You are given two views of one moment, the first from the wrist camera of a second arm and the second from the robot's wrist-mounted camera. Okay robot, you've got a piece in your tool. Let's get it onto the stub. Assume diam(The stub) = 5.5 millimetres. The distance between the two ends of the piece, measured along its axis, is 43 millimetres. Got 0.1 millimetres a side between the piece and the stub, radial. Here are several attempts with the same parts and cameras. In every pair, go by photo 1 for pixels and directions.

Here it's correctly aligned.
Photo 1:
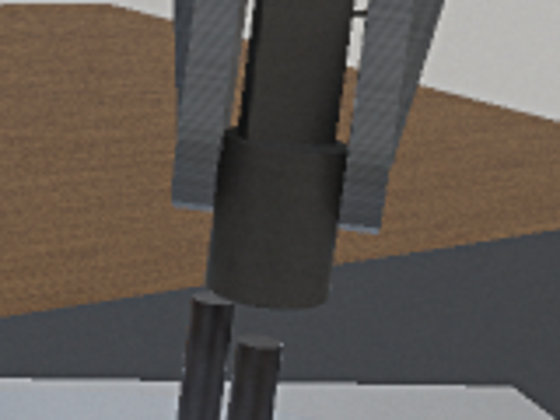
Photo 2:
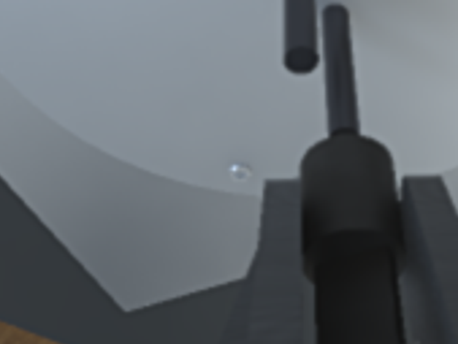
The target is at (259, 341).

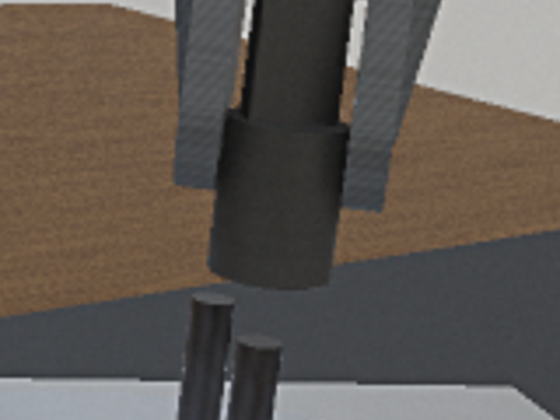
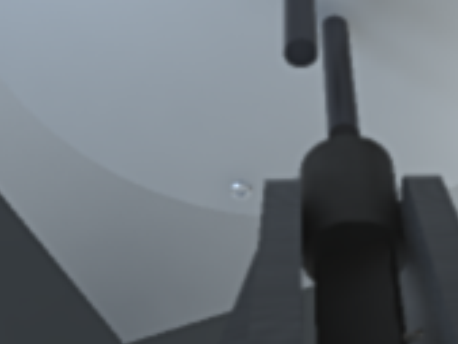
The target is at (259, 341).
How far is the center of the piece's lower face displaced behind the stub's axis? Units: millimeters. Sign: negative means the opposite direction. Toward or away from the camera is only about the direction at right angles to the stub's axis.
0.0
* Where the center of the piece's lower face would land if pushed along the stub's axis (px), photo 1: (259, 341)
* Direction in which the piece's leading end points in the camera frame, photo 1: [-0.13, 0.98, 0.17]
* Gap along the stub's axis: 8.3 mm

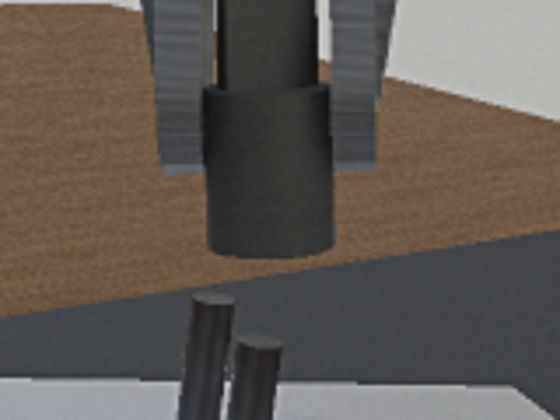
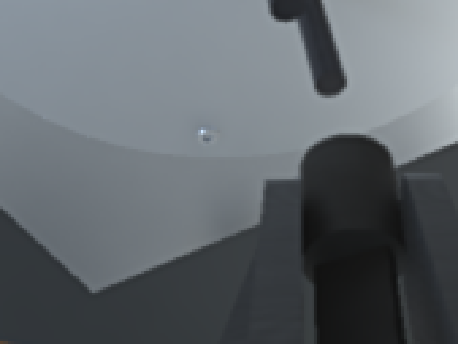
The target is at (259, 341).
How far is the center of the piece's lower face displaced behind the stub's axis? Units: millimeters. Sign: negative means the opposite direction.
-5.7
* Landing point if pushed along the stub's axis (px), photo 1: (257, 354)
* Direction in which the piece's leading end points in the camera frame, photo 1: [0.01, 0.99, 0.14]
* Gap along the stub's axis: 12.9 mm

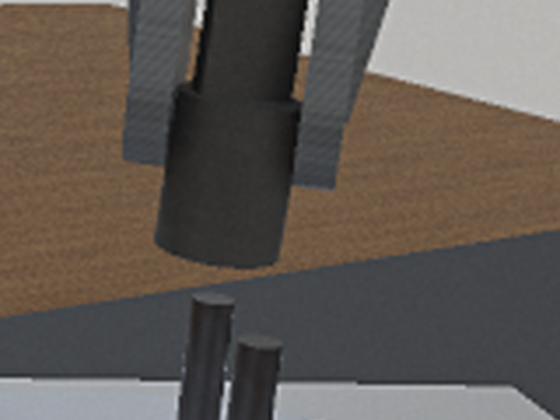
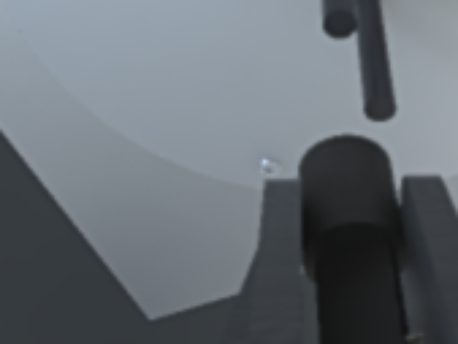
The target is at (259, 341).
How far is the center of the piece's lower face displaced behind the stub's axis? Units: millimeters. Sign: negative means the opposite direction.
-3.0
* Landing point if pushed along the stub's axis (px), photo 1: (204, 341)
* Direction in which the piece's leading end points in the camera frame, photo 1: [-0.17, 0.97, 0.18]
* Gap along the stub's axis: 10.9 mm

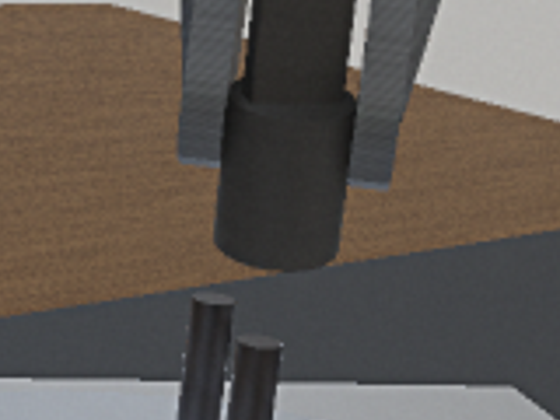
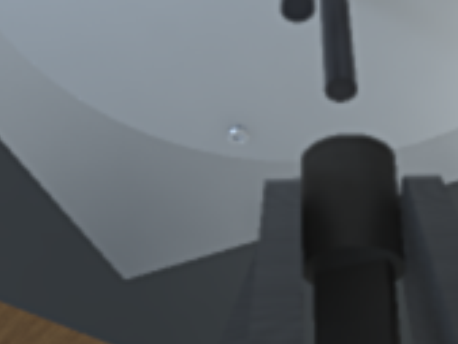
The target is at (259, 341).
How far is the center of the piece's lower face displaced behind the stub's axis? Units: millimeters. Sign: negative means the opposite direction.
-3.3
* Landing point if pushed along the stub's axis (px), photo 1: (261, 349)
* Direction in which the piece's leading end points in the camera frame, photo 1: [-0.12, 0.92, 0.36]
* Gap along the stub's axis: 12.5 mm
